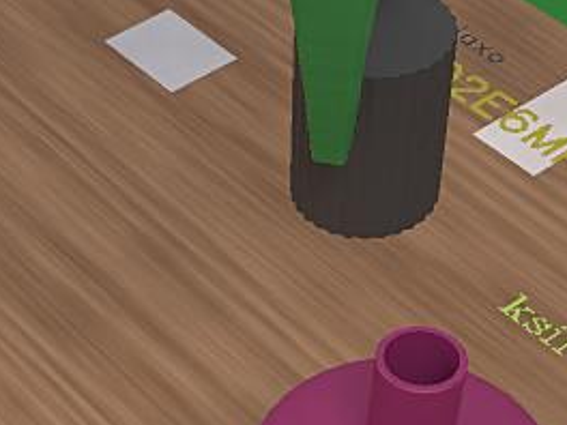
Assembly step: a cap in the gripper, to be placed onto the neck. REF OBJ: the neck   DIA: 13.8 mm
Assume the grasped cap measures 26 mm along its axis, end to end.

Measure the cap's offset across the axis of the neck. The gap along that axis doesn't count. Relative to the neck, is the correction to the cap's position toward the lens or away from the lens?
Toward the lens
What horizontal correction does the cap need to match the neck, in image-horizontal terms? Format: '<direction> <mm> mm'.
right 11.3 mm
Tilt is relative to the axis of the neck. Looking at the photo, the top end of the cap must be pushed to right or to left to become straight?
right
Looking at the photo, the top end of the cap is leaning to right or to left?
left
